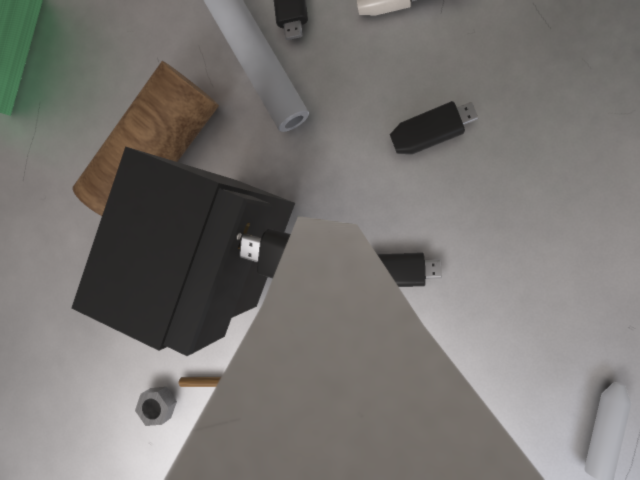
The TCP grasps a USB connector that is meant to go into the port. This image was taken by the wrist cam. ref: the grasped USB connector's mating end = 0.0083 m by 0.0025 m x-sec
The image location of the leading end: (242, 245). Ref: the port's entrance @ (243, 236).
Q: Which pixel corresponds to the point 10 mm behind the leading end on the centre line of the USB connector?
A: (272, 253)
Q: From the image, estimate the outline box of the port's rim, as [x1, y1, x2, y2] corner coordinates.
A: [238, 222, 249, 249]
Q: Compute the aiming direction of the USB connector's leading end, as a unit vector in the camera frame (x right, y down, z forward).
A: [-0.95, -0.26, 0.18]
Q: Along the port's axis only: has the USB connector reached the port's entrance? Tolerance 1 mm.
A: yes
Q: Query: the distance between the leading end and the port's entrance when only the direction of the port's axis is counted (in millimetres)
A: 0.5 mm
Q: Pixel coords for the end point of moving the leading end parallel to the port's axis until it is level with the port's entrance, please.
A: (240, 244)
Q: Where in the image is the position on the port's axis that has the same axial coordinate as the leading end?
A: (245, 236)
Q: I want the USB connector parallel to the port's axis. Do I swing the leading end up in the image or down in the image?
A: up
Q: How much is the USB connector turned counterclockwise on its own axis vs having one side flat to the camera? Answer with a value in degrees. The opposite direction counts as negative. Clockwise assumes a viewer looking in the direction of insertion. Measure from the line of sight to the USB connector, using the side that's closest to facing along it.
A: 30
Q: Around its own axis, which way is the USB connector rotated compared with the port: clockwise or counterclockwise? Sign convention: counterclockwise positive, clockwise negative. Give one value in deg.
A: 23
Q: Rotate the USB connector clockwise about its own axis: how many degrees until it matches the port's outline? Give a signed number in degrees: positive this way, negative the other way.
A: 23
